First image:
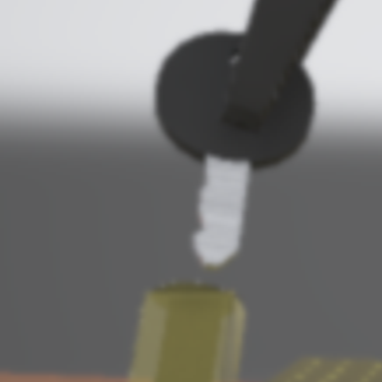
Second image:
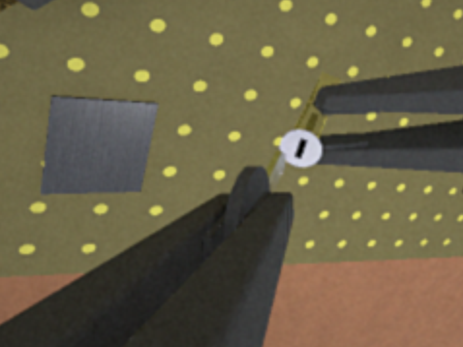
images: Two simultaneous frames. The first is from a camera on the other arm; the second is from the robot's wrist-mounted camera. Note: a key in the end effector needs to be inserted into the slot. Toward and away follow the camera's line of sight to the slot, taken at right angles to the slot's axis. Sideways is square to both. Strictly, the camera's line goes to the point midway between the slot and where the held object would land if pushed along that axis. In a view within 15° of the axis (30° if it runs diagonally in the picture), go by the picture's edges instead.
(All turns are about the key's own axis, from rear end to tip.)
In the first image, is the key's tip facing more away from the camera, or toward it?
Toward
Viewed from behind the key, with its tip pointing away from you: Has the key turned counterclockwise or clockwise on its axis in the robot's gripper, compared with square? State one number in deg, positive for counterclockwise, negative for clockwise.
-3.5
